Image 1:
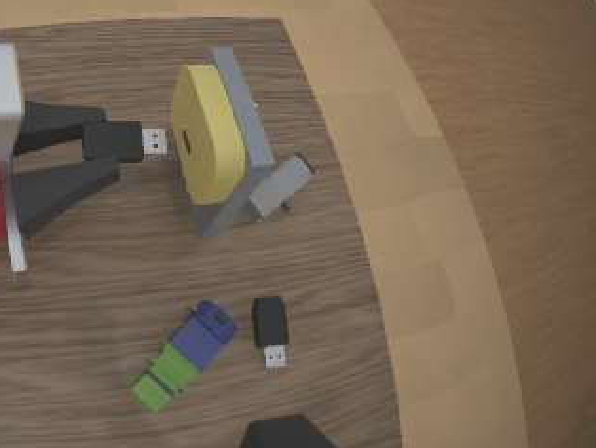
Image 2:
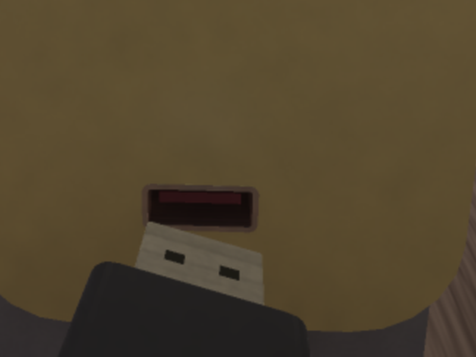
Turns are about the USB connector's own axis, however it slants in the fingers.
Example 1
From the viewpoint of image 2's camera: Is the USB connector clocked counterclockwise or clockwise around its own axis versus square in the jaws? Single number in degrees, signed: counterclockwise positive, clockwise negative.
-14
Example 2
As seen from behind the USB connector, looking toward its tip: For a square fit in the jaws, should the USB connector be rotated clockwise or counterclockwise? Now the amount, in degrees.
Counterclockwise, 14°
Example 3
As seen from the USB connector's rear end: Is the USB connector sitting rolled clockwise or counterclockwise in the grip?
Clockwise
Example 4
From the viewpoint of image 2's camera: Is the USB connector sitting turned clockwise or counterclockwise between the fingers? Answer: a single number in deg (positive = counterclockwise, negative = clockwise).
-14
